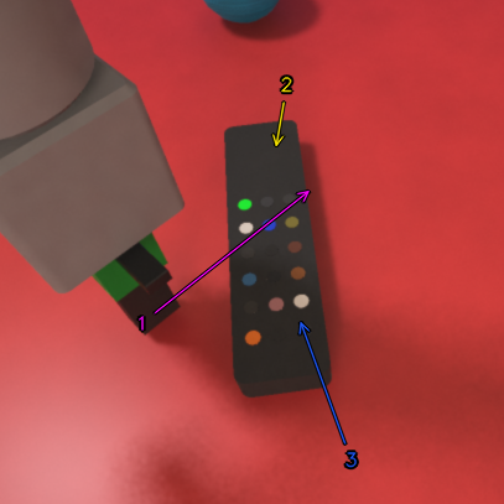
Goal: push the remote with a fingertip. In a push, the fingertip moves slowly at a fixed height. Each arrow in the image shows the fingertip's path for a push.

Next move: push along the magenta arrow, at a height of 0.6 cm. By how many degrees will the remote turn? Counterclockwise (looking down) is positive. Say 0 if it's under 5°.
-25
